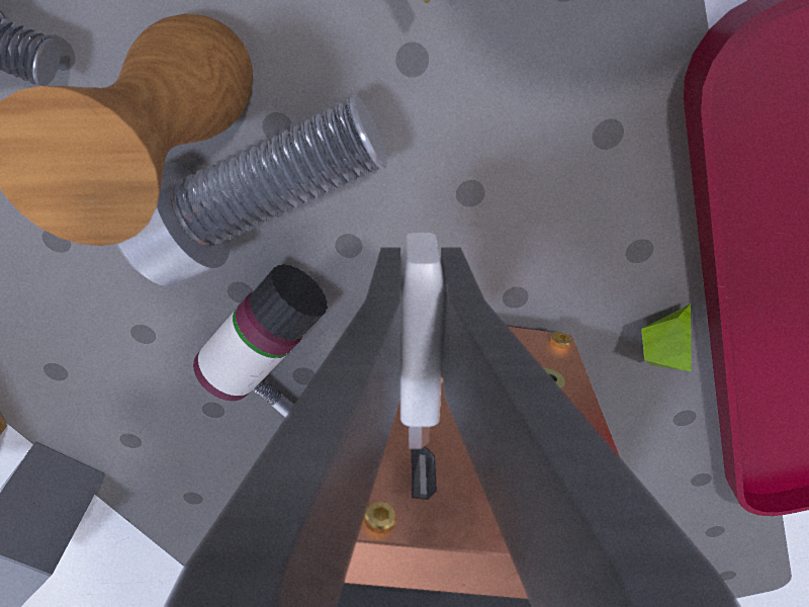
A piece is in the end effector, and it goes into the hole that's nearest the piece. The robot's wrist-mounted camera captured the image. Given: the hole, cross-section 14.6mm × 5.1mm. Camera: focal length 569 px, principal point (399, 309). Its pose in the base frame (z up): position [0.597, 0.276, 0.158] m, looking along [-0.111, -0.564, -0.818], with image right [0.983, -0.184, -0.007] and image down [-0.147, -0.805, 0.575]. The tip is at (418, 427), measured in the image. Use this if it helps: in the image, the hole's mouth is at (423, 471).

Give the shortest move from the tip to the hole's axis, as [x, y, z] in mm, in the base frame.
[2.6, -0.9, 4.4]

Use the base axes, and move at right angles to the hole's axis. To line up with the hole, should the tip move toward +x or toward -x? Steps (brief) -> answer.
Move to the right ≈ 3.7 mm, along [0.92, -0.32, 0.22]
Move further from the camera ≈ -3.7 mm, along [0.20, -0.07, -0.98]
x: 3.7 × 0.92 + -3.7 × 0.2 = 2.7 mm
Answer: +x

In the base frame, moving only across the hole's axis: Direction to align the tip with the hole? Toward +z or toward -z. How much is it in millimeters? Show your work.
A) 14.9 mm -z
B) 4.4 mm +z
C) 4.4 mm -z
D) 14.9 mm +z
Move to the right ≈ 3.7 mm, along [0.92, -0.32, 0.22]
Move further from the camera ≈ -3.7 mm, along [0.20, -0.07, -0.98]
z: 3.7 × 0.22 + -3.7 × -0.98 = 4.4 mm
Answer: B

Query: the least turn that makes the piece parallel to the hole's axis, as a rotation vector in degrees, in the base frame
[5, -2, -9]

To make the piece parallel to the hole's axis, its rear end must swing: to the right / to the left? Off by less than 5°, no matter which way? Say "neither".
Right

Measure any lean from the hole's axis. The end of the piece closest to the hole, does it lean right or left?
It leans right.

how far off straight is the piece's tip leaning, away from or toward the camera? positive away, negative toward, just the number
-3°

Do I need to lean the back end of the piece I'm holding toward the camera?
Yes.

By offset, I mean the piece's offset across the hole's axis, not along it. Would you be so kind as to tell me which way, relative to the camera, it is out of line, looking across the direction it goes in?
Away from the camera

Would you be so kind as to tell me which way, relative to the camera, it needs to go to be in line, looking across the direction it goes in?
Toward the camera

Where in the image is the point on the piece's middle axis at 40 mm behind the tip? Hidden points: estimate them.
(421, 270)

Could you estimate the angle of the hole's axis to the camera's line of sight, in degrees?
40°

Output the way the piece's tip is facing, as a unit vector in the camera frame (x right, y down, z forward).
[0.00, 0.87, 0.50]

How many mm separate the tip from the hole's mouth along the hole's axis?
9.5 mm

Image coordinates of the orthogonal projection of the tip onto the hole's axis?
(431, 444)

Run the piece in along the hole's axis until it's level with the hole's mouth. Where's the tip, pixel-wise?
(411, 455)
